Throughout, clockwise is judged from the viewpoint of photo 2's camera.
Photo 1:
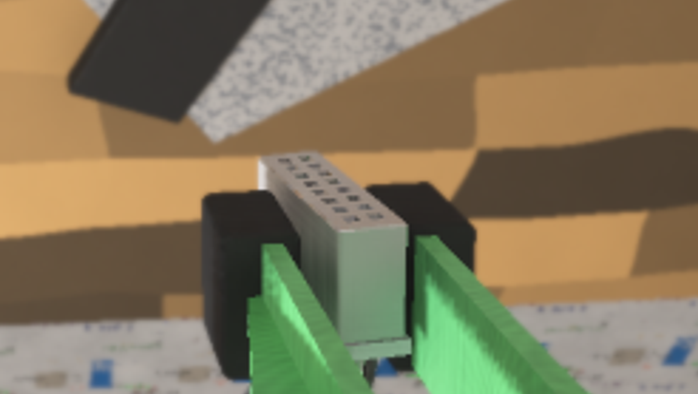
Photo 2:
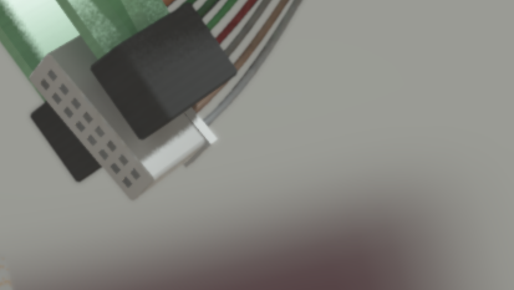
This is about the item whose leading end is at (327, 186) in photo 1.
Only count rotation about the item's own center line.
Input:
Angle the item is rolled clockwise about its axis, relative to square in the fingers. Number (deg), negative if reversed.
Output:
-8
